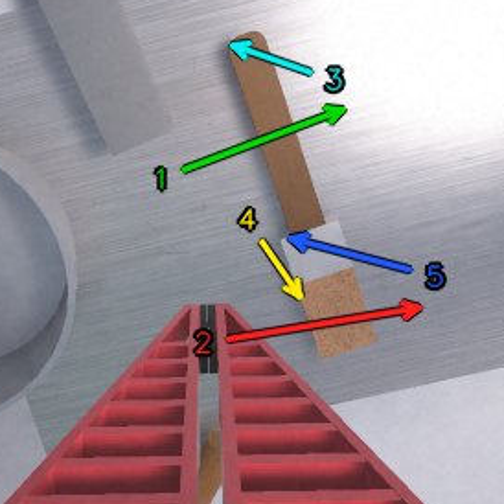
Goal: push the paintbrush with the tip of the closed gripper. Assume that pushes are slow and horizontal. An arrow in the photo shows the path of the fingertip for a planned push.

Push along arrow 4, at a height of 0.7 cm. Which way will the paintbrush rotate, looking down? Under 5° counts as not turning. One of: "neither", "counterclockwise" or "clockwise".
neither
